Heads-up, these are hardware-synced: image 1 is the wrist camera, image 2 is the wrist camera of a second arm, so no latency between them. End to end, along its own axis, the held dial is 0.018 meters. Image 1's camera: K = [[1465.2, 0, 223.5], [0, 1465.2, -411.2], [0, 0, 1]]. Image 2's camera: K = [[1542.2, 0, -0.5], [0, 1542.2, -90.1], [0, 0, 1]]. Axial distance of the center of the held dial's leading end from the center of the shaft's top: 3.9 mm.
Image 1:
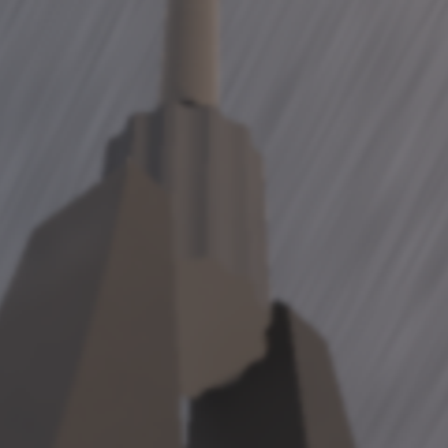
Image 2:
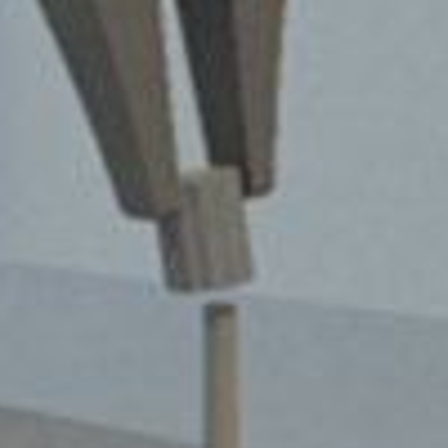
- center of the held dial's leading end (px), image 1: (182, 168)
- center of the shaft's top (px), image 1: (186, 129)
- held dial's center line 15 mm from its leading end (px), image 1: (178, 294)
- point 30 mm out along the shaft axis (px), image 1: (175, 345)
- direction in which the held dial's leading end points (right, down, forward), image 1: [-0.01, -0.33, 0.94]
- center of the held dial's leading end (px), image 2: (210, 282)
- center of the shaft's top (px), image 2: (220, 306)
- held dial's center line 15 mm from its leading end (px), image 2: (197, 195)
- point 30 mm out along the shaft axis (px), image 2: (219, 129)
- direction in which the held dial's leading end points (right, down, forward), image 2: [0.15, 0.99, -0.06]
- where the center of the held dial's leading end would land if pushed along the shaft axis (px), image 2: (210, 305)
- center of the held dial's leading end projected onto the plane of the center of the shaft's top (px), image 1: (183, 145)
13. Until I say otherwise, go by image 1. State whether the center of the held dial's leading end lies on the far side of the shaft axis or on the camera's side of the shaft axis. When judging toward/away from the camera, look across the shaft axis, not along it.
far side
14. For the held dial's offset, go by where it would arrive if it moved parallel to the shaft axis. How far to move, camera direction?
2 mm toward the camera.
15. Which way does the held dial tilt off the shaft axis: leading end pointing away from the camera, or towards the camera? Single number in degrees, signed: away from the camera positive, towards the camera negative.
-9
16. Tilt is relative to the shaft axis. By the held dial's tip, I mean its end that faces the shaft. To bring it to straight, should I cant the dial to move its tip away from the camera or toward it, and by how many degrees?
Tip away from the camera, 9°
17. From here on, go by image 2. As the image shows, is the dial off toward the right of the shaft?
No
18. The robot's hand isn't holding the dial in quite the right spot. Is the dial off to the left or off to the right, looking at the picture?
It's off to the left.
